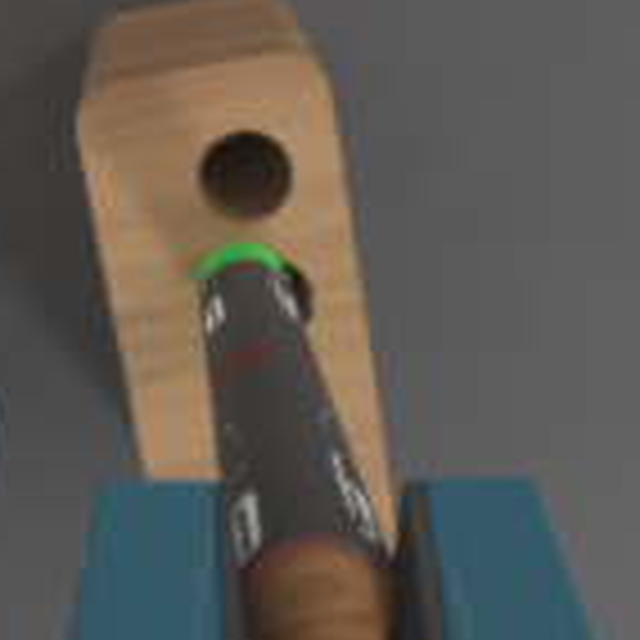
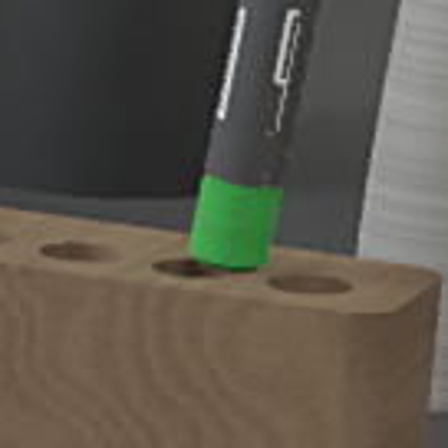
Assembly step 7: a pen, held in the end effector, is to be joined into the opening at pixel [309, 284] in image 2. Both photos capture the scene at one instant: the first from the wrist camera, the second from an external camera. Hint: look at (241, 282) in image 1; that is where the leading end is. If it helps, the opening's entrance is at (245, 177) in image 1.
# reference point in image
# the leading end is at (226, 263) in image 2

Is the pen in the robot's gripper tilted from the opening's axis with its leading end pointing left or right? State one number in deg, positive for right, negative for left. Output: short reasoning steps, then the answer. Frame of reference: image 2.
Leading end at (226, 263)
30 mm back along its center line: (278, 11)
If it were straight, that would be at (253, 5)
The difference has a component of 25.5 px right
At about 8.6 px/mm, that's 25.5 / 8.6 = 3.0 mm
Its back end leans asin(3.0 / 30) = 6° that way, so its leading end points left
Final answer: -6
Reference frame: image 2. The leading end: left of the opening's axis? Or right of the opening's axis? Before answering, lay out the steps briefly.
Leading end at (226, 263), opening at (309, 284)
Gap along the axis ≈ 0.6 mm
Pushed straight in, it lands at (226, 267)
Its miss has a component of 84.9 px left
Scale that way ≈ 8.66 px/mm
Offset = 84.9 / 8.66 = 9.8 mm
Final answer: left
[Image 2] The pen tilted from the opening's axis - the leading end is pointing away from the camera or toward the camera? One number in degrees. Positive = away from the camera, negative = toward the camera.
3
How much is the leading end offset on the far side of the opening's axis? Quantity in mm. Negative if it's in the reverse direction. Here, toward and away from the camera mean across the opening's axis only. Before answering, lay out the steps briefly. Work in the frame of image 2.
Image 2: leading end at (226, 263), opening at (309, 284)
Image 1: leading end at (241, 282), opening at (245, 177)
Let g be the gap along the axis, d the offset away from image 2's camera, and s the offset to the right in image 2
s ≈ -9.8 mm
In image 2 it looks 1.8 mm out along the axis: 0.97 g + 0.23 d = 1.8
In image 1 it looks -2.8 mm across the axis (right is positive): -0.96 d - 0.28 s = -2.8
Solving: g = 0.5 mm, d = 5.8 mm
Final answer: 5.8
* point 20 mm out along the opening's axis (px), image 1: (256, 230)
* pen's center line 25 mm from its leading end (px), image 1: (254, 337)
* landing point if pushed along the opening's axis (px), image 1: (240, 281)
